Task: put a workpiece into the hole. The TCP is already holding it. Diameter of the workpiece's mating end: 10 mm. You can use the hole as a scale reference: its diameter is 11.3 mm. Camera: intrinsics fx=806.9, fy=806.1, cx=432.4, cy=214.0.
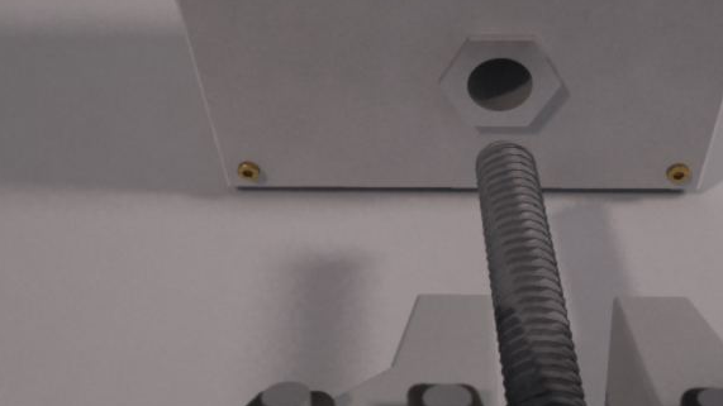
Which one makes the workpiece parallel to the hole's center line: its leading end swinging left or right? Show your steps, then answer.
Leading end at (504, 161)
30 mm back along its center line: (528, 302)
If it were straight, that would be at (510, 307)
The difference has a component of 17.9 px right
At about 7.3 px/mm, that's 17.9 / 7.3 = 2.5 mm
Its tail end leans asin(2.5 / 30) = 5° that way, so its leading end points left
Answer: right
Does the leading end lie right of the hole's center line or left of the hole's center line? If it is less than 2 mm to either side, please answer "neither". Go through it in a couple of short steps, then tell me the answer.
Leading end at (504, 161), hole at (499, 85)
Gap along the axis ≈ 13.7 mm
Pushed straight in, it lands at (502, 109)
Its miss has a component of 1.2 px right
Scale that way ≈ 5.79 px/mm
Offset = 1.2 / 5.79 = 0.2 mm
Answer: neither
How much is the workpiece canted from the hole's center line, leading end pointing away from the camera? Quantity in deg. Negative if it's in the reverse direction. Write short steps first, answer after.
If it were straight, the workpiece would be seen about 42° from end-on
It's seen about 41° from end-on
Its tail end leans 42 - 41 = 1° toward the camera, so its leading end points away from the camera
Answer: 1
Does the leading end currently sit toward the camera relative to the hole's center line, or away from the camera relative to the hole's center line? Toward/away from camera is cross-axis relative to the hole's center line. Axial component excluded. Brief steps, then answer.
Leading end at (504, 161), hole at (499, 85)
Gap along the axis ≈ 13.7 mm
Pushed straight in, it lands at (502, 109)
Its miss has a component of 23.8 px away from the camera
Scale that way ≈ 4.61 px/mm
Offset = 23.8 / 4.61 = 5.2 mm
Answer: away
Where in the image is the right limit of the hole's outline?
(532, 83)
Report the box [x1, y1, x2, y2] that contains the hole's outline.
[467, 58, 532, 111]
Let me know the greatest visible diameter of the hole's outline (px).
66 px
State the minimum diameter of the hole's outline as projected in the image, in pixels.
53 px
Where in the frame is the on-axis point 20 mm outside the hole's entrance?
(503, 164)
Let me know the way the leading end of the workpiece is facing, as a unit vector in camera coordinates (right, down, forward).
[-0.05, -0.70, 0.72]
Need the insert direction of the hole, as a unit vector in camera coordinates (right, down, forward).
[0.03, -0.72, 0.70]
